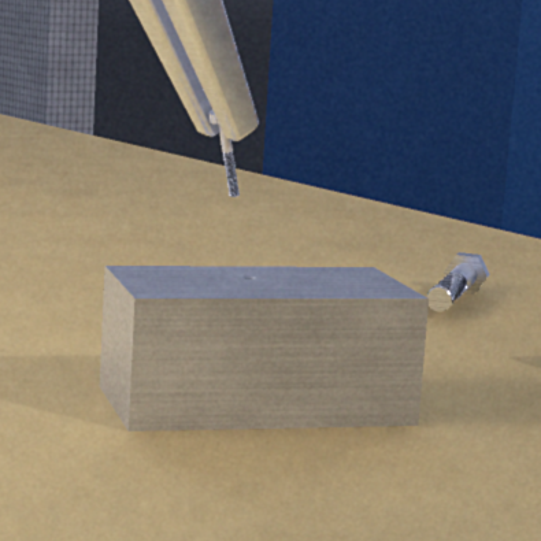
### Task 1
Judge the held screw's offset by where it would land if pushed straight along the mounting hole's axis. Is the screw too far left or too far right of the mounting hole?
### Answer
left
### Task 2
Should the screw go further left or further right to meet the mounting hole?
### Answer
right
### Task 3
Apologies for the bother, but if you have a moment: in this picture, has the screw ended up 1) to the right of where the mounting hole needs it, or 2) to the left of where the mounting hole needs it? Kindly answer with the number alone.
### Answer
2
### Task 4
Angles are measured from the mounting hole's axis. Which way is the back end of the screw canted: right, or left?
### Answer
It's canted left.
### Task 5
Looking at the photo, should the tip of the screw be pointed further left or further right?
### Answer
It should be pointed further left.
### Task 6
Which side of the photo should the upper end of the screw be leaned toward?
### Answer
The right.
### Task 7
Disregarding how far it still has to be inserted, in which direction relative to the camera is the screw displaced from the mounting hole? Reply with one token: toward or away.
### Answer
toward
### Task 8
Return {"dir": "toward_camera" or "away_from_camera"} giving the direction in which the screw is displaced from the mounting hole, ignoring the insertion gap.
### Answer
{"dir": "toward_camera"}
